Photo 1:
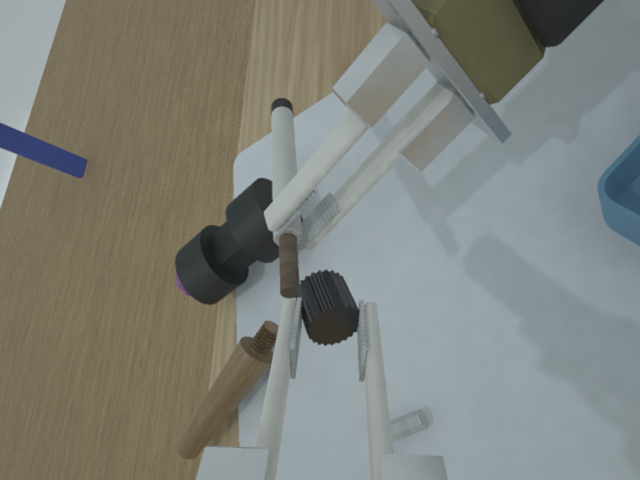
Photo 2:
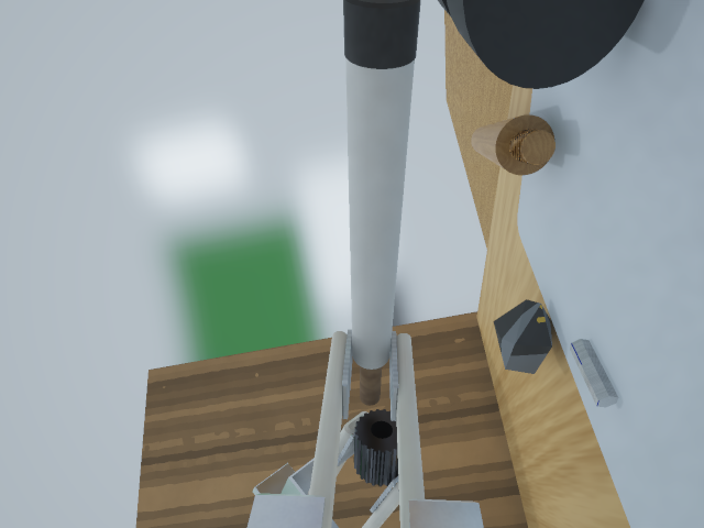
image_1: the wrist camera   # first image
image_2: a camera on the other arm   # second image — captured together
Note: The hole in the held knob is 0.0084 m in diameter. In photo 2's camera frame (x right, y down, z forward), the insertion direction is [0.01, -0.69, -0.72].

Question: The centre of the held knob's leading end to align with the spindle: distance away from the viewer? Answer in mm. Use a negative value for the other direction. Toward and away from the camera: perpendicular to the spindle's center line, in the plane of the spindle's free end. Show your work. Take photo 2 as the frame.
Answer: Photo 2: leading end at (381, 429), spindle at (369, 396)
Photo 1: leading end at (320, 289), spindle at (290, 293)
Let g be the gap along the axis, d the offset away from photo 2's camera, and s the offset to the right in photo 2
s ≈ 5.3 mm
In photo 2 it looks 12.1 mm out along the axis: 0.48 g - 0.88 d + 0.03 s = 12.1
In photo 1 it looks -0.6 mm out along the axis: 0.83 g + 0.42 d + 0.37 s = -0.6
Solving: g = 3.0 mm, d = -12.0 mm
Answer: 12.0
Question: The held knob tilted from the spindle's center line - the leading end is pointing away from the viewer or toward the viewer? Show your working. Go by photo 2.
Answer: Leading end at (381, 429)
10 mm back along its center line: (380, 447)
If it were straight, that would be at (381, 440)
The difference has a component of 7.0 px toward the viewer
At about 2.51 px/mm, that's 7.0 / 2.51 = 2.8 mm
Its back end leans asin(2.8 / 10) = 16° that way, so its leading end points away from the viewer
Answer: away
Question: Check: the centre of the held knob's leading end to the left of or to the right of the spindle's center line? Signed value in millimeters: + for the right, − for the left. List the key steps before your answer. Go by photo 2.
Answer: Leading end at (381, 429), spindle at (369, 396)
Gap along the axis ≈ 3.0 mm
Pushed straight on, it lands at (382, 426)
Its miss has a component of 13.8 px to the right
Scale that way ≈ 2.62 px/mm
Offset = 13.8 / 2.62 = 5.3 mm
Answer: 5.3
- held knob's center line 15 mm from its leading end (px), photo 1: (331, 317)
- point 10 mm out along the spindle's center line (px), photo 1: (291, 314)
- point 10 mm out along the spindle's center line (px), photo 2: (369, 408)
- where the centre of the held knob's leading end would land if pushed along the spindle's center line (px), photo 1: (319, 283)
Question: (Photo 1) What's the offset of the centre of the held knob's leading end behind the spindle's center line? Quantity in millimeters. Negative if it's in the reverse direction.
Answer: -5.0
